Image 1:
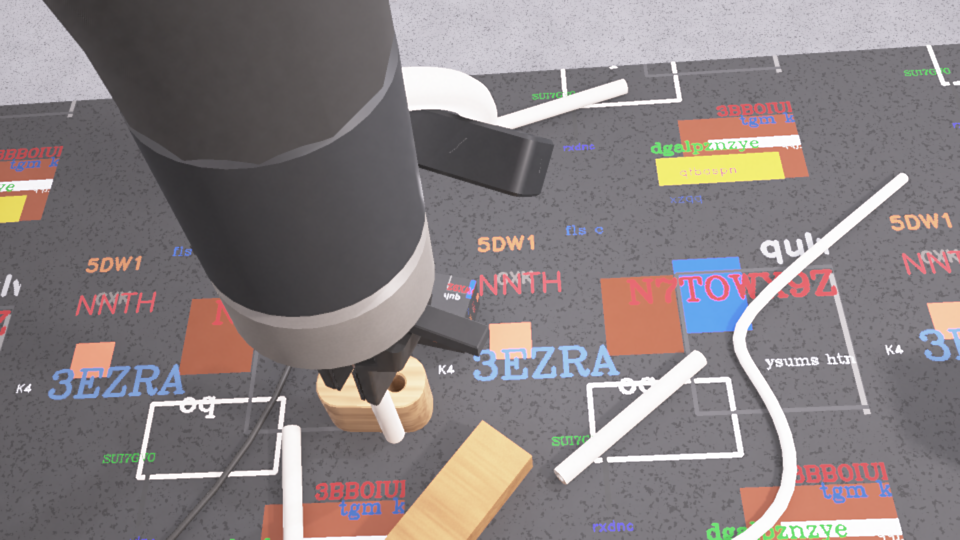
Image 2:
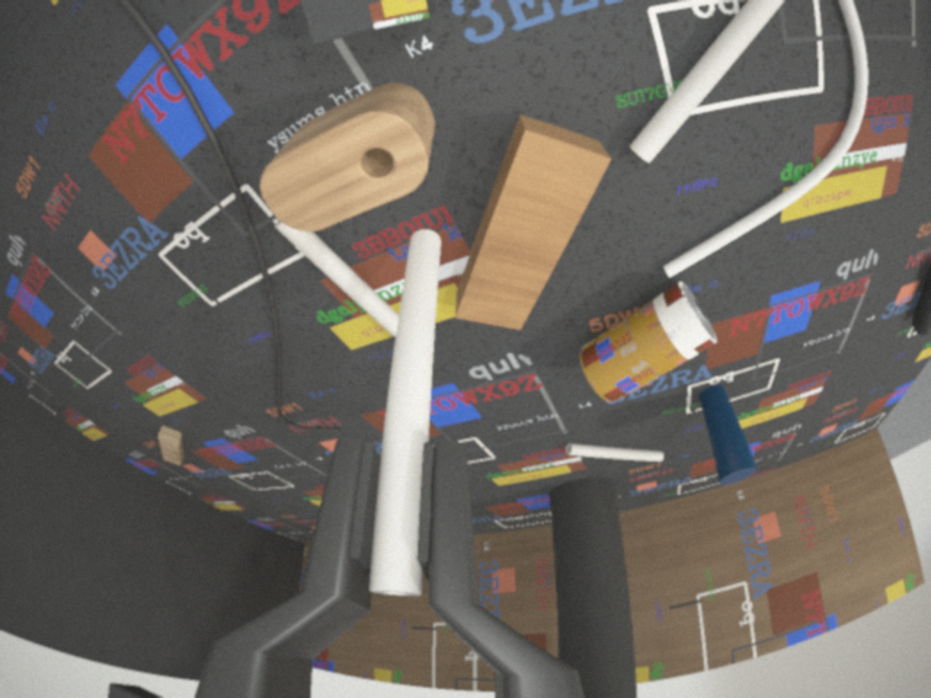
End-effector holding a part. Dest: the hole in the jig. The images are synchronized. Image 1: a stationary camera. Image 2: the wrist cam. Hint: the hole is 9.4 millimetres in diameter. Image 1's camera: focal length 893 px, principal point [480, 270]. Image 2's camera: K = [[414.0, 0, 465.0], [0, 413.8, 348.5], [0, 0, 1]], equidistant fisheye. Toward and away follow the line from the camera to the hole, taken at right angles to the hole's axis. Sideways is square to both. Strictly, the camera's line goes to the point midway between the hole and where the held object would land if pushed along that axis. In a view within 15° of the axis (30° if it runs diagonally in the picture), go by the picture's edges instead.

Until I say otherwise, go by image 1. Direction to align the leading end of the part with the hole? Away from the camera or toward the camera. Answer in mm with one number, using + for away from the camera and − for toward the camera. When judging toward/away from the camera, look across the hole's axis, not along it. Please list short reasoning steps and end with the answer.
Image 1: tip at [394, 433], hole at [395, 382]
Image 2: tip at [425, 241], hole at [376, 164]
Let g be the gap along the axis, d the offset away from image 1's camera, and s the offset to the right in image 1
s ≈ -9.1 mm
In image 1 it looks -21.4 mm out along the axis: 0.45 g + 0.89 d + 0.02 s = -21.4
In image 2 it looks 16.3 mm out along the axis: 0.47 g - 0.26 d - 0.85 s = 16.3
Solving: g = 3.9 mm, d = -25.8 mm
So: 25.8
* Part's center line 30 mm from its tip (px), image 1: [383, 407]
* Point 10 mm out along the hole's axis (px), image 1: [391, 373]
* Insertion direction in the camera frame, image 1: [0.08, 0.53, 0.85]
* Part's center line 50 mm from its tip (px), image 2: [410, 381]
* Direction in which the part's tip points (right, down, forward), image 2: [0.00, -0.78, 0.63]
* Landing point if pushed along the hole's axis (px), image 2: [426, 234]
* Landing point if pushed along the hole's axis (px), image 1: [395, 437]
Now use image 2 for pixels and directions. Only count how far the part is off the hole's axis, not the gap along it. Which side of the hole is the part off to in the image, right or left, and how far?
Right, 18.8 mm
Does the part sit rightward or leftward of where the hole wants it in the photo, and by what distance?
Rightward, 18.8 mm
